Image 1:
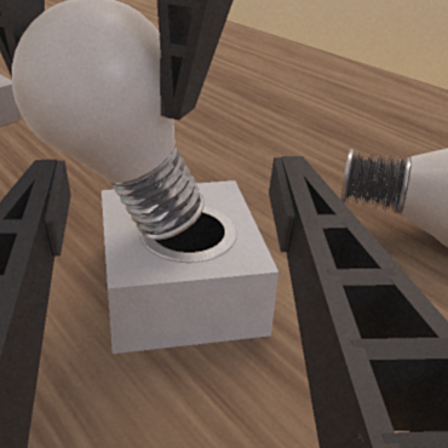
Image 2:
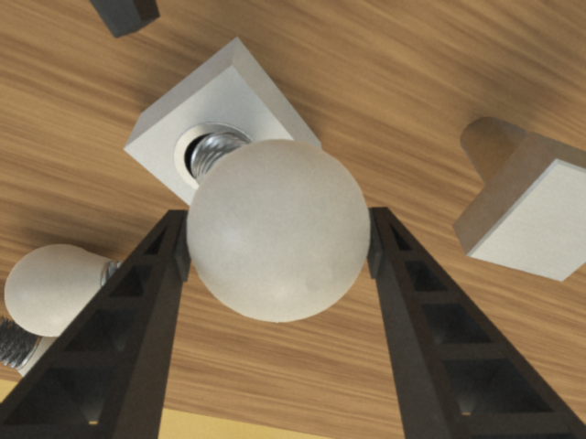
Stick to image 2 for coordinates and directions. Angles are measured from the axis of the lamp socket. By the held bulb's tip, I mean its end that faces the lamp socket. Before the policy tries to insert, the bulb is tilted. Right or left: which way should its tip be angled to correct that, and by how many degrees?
Right, 18.0 degrees
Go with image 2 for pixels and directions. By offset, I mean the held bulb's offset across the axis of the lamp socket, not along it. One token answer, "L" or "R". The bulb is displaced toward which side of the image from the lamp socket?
R
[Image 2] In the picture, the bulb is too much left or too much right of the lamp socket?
Too much right
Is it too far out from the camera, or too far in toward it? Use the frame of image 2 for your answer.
Too far in toward the camera, 5.9 mm.
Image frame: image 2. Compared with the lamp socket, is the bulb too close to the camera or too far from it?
Too close
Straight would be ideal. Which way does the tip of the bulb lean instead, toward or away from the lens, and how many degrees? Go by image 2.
Away from the lens, 18.1°
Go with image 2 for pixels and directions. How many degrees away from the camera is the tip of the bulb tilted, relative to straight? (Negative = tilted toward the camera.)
18.1°
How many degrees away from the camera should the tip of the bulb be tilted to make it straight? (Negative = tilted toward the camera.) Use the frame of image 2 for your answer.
-18.1°
